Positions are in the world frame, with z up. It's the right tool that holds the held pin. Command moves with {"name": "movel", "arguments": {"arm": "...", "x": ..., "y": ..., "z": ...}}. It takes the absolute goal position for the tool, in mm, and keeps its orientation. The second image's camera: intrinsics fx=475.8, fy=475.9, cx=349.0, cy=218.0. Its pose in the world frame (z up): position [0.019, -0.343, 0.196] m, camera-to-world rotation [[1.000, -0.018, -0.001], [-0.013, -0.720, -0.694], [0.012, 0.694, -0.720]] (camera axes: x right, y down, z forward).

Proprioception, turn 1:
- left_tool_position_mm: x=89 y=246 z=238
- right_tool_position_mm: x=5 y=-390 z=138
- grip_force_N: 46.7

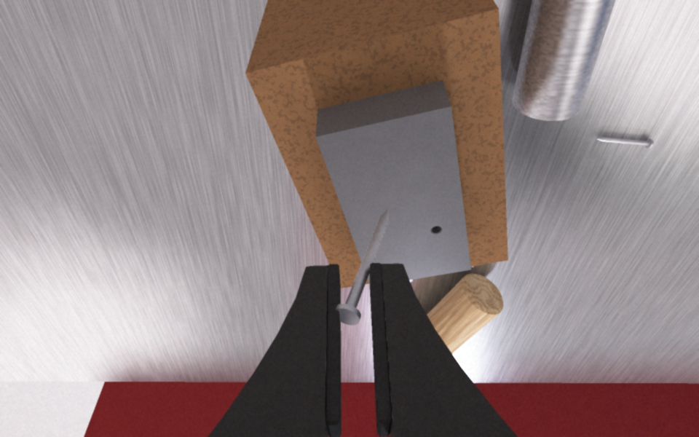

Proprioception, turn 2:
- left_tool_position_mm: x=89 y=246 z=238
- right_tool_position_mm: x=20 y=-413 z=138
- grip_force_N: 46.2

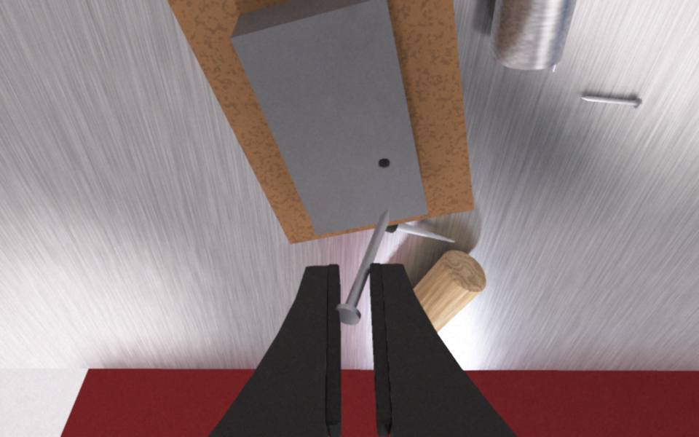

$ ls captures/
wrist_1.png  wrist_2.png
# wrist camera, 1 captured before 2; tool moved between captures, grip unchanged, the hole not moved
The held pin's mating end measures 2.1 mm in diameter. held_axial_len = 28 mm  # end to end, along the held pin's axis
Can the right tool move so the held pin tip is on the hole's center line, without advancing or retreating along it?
{"name": "movel", "arguments": {"arm": "right", "x": 20, "y": -413, "z": 138}}

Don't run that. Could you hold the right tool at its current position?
{"name": "movel", "arguments": {"arm": "right", "x": 20, "y": -413, "z": 138}}

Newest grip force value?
46.2 N
